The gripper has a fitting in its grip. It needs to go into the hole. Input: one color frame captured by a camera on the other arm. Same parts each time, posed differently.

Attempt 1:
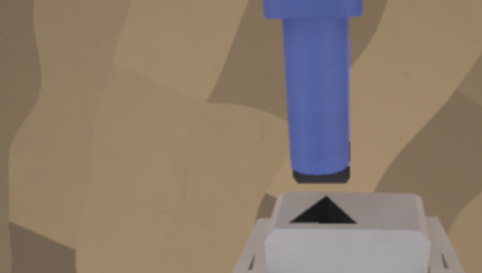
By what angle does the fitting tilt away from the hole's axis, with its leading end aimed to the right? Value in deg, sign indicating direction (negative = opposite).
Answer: 0
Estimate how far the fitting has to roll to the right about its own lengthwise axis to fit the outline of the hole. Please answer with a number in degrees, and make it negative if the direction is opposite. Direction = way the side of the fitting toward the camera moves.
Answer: 0
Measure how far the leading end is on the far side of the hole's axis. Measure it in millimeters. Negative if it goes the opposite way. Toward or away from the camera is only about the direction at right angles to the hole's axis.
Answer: -0.1
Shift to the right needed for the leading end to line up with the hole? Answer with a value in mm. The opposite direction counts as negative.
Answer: 0.0
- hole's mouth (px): (323, 213)

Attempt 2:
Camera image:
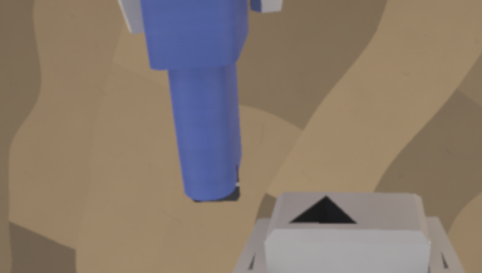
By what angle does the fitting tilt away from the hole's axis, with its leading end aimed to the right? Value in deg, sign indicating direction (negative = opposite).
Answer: -2
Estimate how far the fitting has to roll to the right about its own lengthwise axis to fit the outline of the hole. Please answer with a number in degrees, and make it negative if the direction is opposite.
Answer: -6
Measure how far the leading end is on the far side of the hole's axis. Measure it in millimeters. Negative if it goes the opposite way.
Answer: 9.9
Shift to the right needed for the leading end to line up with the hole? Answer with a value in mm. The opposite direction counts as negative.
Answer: 23.6
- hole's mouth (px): (323, 213)

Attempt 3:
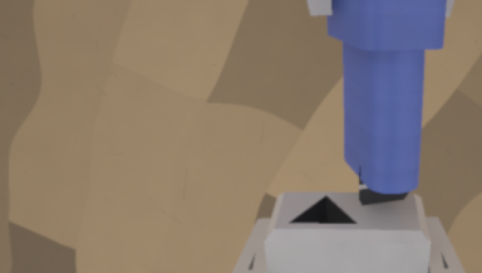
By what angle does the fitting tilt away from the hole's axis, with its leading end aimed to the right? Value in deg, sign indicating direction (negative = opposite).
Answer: 0
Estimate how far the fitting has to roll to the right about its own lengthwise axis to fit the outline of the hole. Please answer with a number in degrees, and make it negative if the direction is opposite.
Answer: -19
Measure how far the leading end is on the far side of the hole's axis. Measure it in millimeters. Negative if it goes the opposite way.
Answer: 4.7
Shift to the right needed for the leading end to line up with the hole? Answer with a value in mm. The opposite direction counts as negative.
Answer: -12.2
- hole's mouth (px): (323, 213)

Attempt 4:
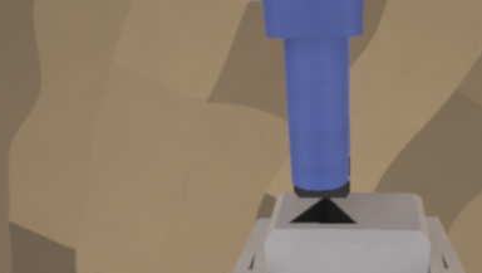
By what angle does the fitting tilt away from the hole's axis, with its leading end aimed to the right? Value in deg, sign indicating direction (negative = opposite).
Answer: 0
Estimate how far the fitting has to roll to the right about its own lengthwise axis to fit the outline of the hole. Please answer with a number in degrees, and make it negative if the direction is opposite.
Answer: 0
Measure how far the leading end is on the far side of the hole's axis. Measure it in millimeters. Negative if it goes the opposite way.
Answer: 0.0
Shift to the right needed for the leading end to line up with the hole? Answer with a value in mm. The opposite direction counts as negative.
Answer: 0.0
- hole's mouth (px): (323, 213)

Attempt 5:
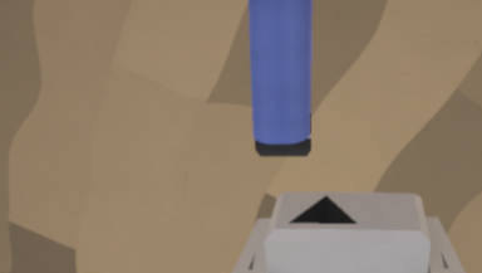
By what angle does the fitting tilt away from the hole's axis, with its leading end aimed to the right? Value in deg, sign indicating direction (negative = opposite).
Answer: -2
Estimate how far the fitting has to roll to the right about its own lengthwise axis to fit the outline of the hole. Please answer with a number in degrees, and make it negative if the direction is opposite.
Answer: -4
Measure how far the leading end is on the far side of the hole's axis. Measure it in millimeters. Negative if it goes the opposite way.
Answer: 5.2
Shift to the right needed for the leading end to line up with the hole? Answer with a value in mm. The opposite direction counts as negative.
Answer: 7.9
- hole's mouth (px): (323, 213)

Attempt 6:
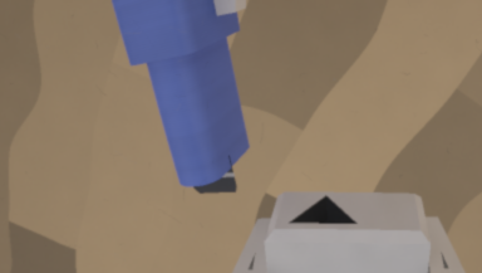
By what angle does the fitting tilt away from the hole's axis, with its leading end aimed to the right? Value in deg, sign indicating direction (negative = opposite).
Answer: 6
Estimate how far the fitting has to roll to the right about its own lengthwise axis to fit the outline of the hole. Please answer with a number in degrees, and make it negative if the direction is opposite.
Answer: 11
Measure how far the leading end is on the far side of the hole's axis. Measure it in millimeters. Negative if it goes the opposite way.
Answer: 15.6
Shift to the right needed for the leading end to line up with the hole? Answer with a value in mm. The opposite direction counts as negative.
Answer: 22.8
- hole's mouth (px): (323, 213)

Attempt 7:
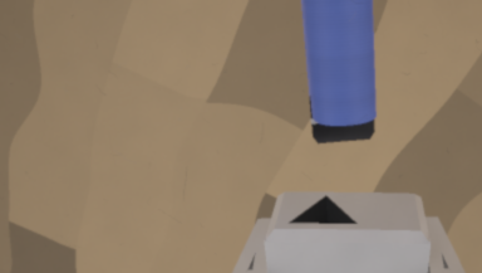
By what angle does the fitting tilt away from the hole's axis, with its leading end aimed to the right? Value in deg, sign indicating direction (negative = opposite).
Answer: 2
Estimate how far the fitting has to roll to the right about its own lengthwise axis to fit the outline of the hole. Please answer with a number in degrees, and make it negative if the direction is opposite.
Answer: -8
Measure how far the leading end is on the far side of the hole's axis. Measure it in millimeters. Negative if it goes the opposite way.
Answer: -4.2
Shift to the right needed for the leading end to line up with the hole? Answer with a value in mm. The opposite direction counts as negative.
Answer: -4.1
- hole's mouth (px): (323, 213)

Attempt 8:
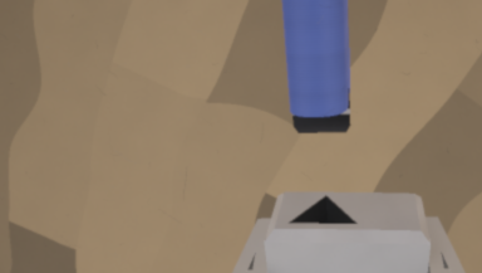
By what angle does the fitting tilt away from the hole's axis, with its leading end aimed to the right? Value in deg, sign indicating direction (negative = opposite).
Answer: 1
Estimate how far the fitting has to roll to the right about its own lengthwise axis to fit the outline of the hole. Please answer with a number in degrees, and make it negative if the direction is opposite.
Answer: 1
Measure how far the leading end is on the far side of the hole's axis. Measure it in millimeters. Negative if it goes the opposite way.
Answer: 5.0
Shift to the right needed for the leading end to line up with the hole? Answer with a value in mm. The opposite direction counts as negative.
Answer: -0.4
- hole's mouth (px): (323, 213)
